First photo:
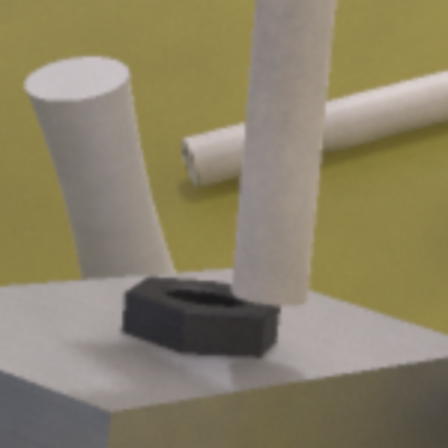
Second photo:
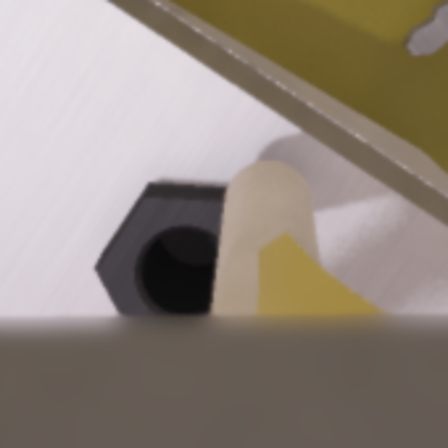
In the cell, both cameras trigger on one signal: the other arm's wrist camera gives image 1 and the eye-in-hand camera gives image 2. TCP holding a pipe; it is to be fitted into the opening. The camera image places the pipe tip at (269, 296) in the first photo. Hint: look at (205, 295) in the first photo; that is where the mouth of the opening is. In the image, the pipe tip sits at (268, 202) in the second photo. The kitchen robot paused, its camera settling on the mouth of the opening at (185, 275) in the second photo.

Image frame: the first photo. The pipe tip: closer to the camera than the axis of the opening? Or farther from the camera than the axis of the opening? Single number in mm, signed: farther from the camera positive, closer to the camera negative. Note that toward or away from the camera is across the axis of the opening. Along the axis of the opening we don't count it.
-11.8
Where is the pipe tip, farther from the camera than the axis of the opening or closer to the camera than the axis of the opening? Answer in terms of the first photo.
closer
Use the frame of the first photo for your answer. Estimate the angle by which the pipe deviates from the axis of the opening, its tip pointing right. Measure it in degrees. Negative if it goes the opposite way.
1.3
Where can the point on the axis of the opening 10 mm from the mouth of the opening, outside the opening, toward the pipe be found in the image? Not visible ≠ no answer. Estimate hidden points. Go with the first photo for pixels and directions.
(211, 229)
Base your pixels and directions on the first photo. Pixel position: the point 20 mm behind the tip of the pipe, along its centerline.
(282, 157)
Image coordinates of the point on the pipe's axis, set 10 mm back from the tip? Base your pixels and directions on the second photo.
(268, 225)
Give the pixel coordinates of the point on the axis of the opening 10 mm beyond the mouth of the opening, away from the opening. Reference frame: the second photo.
(179, 300)
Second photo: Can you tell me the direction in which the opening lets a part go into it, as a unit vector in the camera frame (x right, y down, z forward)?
[0.01, -0.20, 0.98]
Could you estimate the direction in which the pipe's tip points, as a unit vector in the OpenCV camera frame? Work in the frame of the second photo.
[0.00, -0.23, 0.97]
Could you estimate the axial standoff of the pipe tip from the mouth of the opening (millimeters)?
3.8
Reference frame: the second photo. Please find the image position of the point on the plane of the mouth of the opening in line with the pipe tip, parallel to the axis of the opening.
(268, 195)
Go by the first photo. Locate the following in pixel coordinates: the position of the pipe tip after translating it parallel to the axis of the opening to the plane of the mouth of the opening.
(266, 322)
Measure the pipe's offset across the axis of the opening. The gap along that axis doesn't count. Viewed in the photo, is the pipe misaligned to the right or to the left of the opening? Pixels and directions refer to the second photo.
Right
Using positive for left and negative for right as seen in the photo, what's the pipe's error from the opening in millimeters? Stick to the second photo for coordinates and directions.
-8.7 mm
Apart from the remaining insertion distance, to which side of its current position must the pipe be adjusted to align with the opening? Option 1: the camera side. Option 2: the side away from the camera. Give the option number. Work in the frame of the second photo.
2
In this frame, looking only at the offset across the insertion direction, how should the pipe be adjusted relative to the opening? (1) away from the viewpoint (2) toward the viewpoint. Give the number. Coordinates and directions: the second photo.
1
